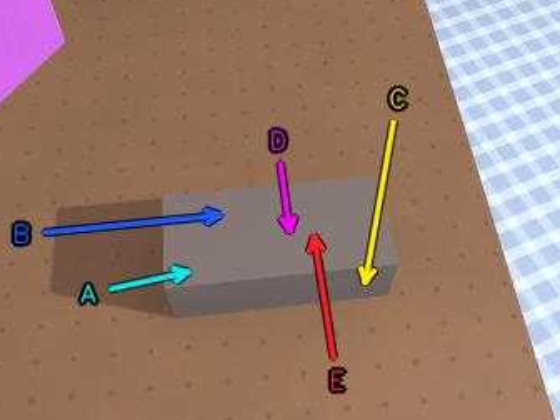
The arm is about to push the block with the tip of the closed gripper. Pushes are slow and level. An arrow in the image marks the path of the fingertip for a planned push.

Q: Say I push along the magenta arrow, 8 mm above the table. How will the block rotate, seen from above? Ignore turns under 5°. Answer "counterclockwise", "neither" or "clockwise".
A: clockwise
